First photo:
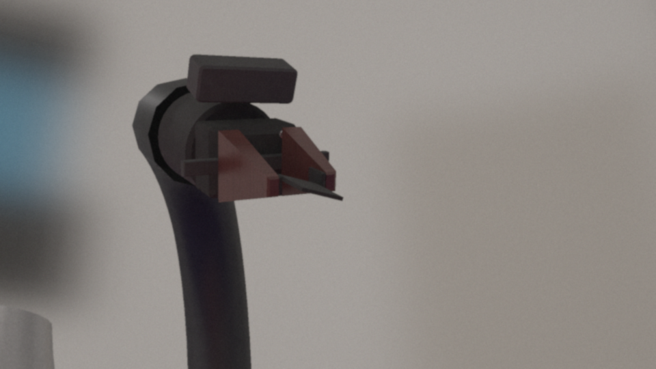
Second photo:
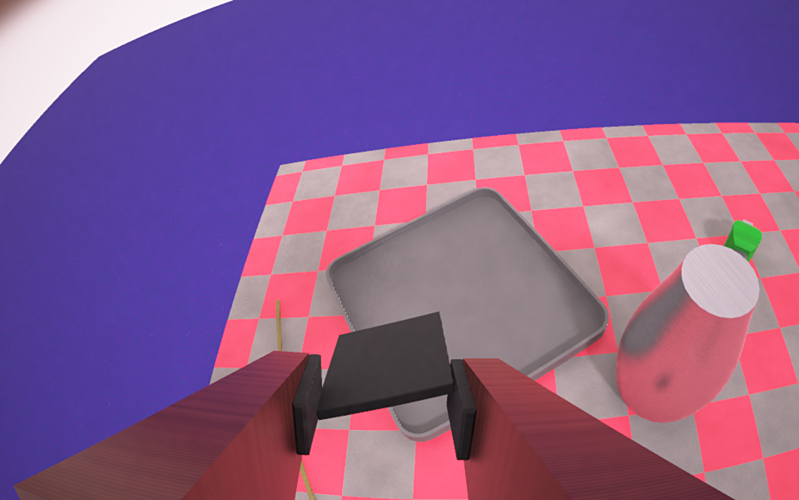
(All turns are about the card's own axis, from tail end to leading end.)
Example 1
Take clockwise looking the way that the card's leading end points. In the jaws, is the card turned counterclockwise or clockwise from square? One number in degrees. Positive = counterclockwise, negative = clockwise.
17.0
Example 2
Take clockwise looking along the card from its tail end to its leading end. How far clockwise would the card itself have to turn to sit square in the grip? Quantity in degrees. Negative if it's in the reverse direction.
17.0
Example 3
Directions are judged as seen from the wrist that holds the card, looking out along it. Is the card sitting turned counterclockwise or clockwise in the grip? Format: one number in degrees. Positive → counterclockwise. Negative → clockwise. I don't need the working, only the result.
17.0
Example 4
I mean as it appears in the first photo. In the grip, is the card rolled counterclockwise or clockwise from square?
Clockwise
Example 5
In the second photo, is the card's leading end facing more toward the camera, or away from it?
Away
